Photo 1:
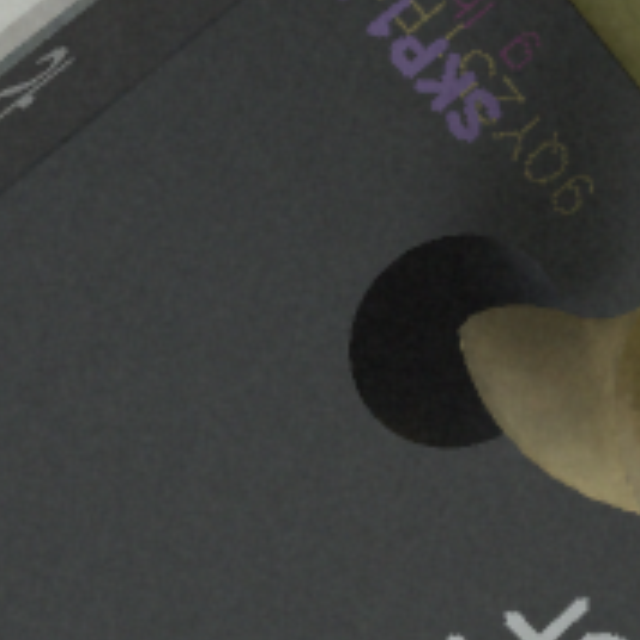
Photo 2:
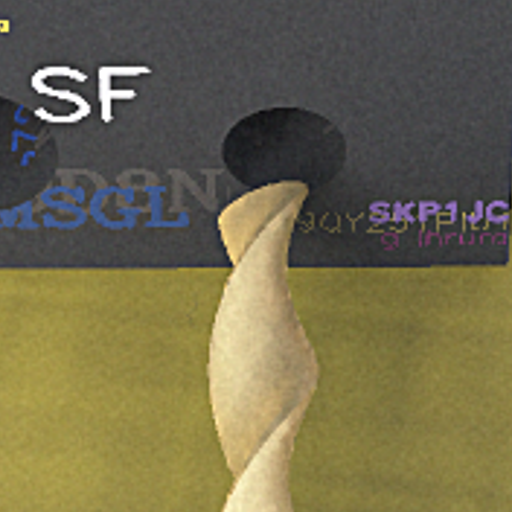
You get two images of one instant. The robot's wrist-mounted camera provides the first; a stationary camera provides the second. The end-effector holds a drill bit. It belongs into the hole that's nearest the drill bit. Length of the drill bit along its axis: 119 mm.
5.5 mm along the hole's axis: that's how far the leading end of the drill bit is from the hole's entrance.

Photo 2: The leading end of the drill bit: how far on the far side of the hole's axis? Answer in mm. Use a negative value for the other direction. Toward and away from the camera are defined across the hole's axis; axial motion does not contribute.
3.6
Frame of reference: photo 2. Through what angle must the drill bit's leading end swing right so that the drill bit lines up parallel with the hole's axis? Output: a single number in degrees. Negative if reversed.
0
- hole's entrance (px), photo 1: (459, 341)
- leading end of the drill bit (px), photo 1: (547, 350)
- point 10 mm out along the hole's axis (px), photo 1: (503, 374)
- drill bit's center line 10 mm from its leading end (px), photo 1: (596, 382)
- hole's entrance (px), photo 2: (284, 151)
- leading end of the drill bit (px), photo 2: (262, 206)
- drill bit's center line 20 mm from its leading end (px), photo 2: (263, 334)
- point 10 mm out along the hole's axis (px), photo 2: (284, 213)
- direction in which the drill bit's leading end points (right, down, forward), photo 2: [-0.01, -0.67, 0.74]
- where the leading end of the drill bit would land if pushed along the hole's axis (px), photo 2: (263, 172)
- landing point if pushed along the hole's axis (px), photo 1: (522, 333)
